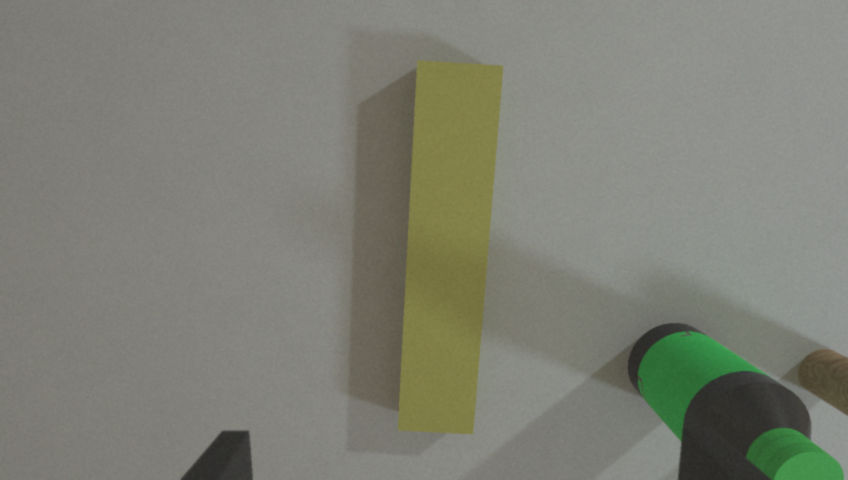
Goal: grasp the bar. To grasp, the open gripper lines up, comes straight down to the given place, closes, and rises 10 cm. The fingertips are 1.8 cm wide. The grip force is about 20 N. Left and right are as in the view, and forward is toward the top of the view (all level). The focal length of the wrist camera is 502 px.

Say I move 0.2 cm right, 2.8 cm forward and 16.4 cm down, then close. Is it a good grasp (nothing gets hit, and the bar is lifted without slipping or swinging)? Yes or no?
Yes

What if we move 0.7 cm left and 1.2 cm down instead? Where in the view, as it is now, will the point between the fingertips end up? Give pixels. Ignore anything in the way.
(437, 436)

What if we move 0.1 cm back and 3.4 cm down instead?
(456, 398)

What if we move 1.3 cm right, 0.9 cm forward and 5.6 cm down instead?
(488, 342)

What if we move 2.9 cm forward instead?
(467, 350)

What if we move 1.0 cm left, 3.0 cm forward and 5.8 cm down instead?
(425, 283)

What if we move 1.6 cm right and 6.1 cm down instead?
(495, 360)
